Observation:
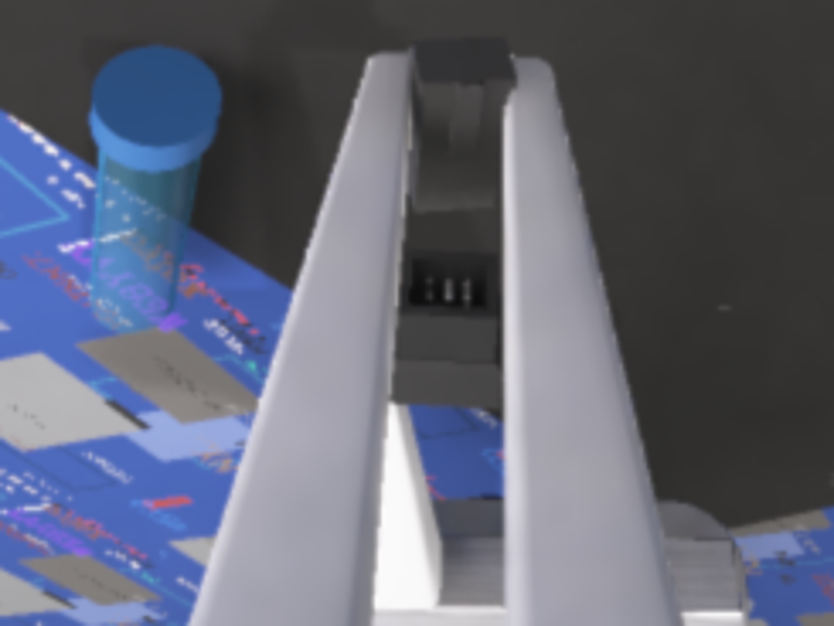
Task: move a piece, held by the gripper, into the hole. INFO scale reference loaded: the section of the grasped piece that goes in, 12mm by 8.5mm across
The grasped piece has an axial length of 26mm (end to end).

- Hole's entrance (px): (448,283)
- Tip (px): (448,189)
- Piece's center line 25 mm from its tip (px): (463,66)
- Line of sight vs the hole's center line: 36°
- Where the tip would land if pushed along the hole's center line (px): (445,258)
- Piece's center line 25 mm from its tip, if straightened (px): (454,70)
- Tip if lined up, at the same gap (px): (452,214)

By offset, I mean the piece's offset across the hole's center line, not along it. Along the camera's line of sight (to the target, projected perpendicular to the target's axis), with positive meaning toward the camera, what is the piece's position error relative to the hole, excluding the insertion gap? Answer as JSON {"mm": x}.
{"mm": -4.6}

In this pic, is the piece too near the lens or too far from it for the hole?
Too far

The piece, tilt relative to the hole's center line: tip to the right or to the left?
Left

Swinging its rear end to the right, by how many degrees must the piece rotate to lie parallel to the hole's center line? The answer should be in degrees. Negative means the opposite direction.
-3

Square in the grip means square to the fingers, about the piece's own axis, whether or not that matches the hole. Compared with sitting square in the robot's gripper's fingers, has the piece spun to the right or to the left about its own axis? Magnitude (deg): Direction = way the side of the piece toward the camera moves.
Right, 11°

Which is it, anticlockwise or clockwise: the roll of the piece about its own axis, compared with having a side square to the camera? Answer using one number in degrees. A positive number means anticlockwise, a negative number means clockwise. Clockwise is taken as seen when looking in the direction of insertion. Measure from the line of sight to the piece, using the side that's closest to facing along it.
14

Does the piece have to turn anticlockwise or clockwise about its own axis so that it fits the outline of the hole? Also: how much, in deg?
Clockwise, 11°

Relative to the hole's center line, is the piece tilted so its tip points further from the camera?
No

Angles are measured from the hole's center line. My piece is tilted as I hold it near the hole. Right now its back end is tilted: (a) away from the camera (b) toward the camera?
a
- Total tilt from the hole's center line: 3°
